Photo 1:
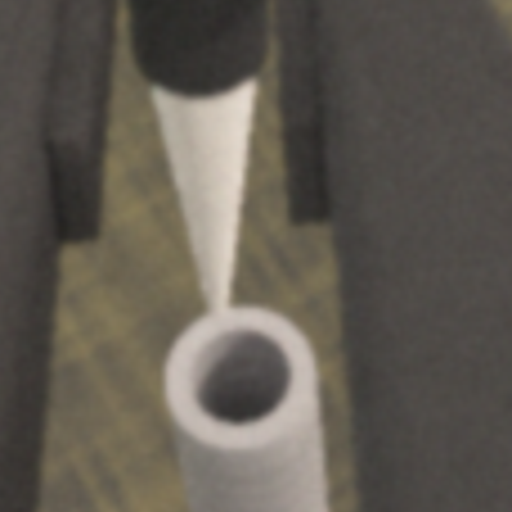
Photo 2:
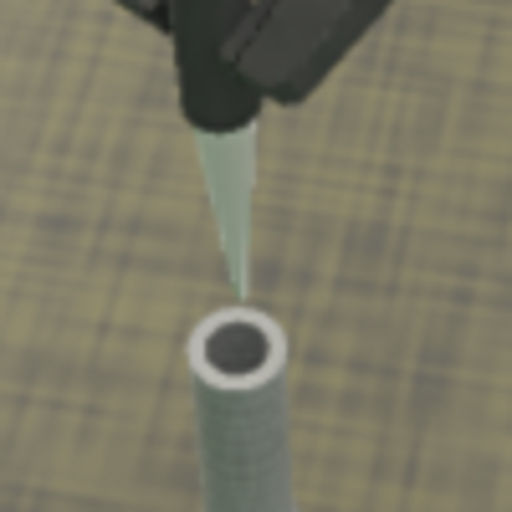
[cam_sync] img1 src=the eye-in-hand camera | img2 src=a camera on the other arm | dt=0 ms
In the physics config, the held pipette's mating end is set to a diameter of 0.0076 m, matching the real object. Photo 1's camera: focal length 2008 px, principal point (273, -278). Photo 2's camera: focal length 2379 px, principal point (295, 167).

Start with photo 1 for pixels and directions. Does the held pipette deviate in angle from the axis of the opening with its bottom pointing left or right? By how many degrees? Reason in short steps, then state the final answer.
Bottom at (217, 305)
30 mm back along its center line: (203, 84)
If it were straight, that would be at (184, 81)
The difference has a component of 18.7 px right
At about 14.69 px/mm, that's 18.7 / 14.69 = 1.3 mm
Its rear end leans asin(1.3 / 30) = 2° that way, so its bottom points left
=> left, 2 deg
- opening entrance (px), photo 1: (240, 376)
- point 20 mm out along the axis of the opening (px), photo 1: (222, 248)
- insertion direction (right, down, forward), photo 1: [0.06, 0.71, 0.70]
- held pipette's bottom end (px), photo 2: (241, 294)
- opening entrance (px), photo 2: (237, 348)
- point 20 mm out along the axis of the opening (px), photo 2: (230, 255)
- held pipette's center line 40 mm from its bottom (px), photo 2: (218, 73)
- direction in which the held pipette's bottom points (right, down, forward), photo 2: [0.05, 0.65, 0.76]
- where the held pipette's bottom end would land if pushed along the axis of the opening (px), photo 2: (245, 350)
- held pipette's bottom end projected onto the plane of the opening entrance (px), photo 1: (228, 381)
